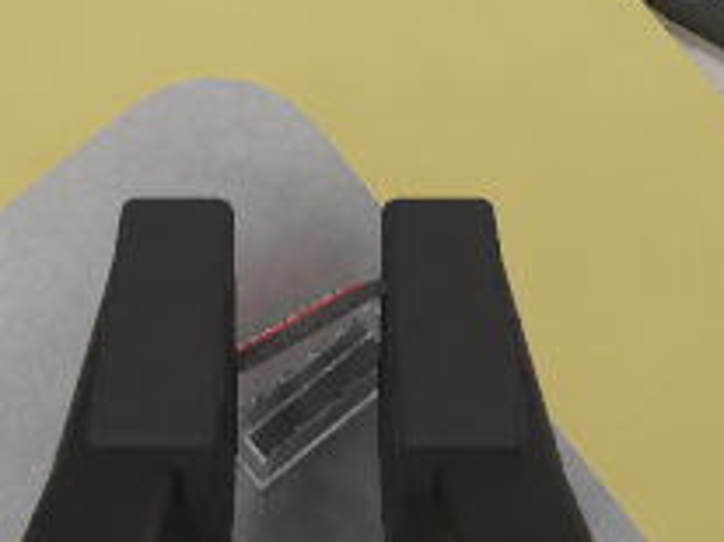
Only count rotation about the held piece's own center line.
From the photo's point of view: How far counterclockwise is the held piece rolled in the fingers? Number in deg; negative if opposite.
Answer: 29.1
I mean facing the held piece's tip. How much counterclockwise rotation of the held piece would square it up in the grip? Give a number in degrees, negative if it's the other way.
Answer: 29.1
